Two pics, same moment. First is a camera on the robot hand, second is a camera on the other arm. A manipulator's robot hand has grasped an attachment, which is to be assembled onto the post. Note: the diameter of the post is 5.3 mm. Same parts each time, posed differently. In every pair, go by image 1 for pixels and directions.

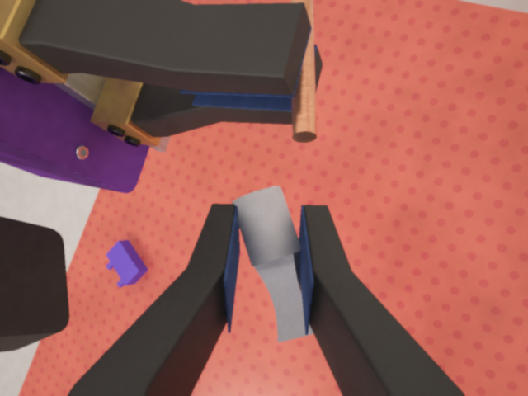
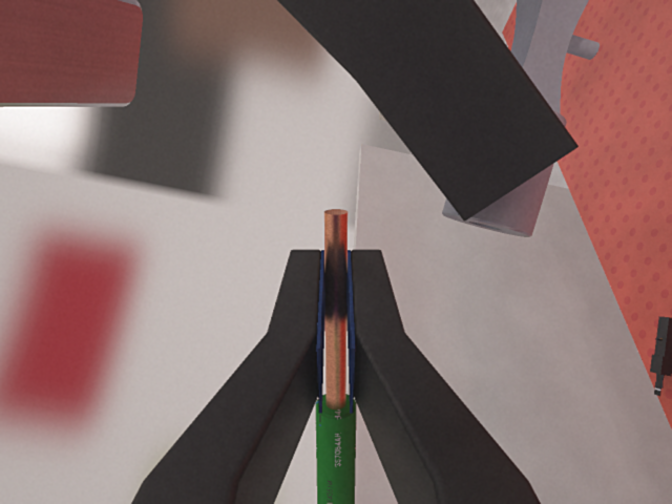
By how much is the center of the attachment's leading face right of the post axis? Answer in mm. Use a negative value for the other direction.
-12
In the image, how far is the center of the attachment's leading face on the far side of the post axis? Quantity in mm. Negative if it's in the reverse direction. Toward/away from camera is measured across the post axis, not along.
32
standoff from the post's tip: 3 mm

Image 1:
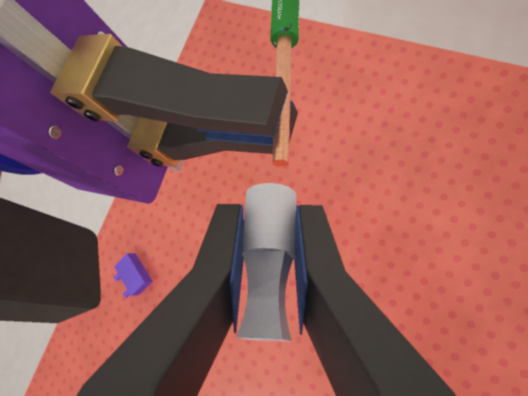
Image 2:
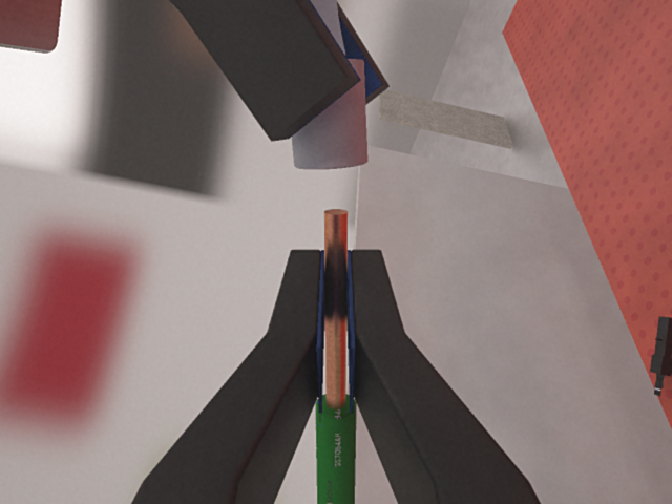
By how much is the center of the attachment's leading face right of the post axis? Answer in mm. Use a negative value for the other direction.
-3
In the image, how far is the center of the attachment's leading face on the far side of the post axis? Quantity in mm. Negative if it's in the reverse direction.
0
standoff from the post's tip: 11 mm
